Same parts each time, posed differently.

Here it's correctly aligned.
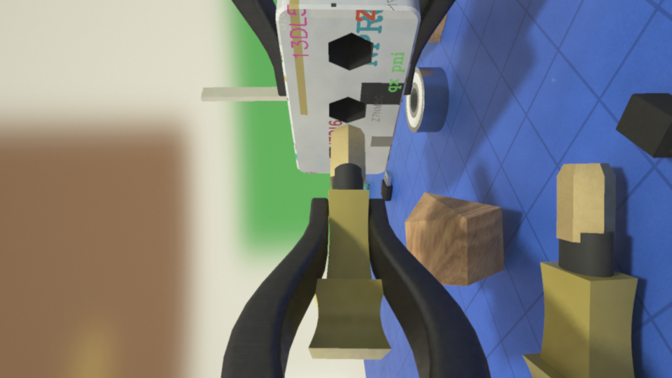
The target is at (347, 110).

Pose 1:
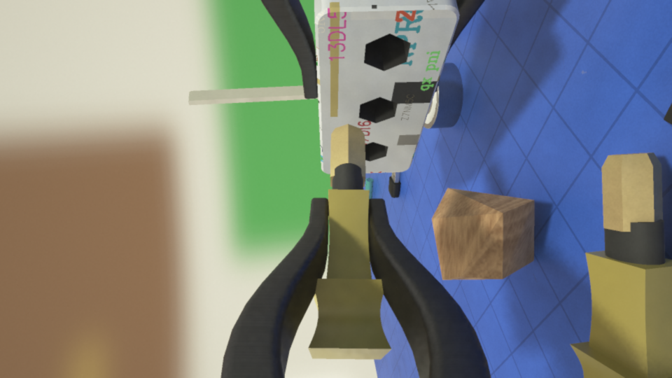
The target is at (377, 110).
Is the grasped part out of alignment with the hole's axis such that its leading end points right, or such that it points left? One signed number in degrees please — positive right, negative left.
3
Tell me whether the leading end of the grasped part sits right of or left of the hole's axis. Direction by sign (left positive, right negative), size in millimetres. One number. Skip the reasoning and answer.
13.6
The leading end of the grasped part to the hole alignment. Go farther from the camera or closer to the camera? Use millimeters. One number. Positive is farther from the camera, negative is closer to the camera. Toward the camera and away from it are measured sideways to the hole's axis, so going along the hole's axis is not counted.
1.9
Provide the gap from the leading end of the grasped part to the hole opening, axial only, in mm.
11.1

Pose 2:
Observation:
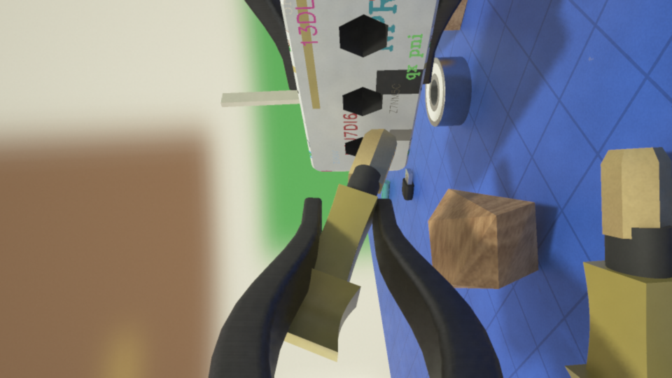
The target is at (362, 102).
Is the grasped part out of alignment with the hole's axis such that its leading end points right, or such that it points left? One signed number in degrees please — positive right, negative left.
20
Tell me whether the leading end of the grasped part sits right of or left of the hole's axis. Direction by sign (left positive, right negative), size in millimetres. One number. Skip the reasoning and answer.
-7.7
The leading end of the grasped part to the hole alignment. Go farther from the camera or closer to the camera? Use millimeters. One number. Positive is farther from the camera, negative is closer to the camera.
-12.6
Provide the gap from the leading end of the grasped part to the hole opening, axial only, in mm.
8.7
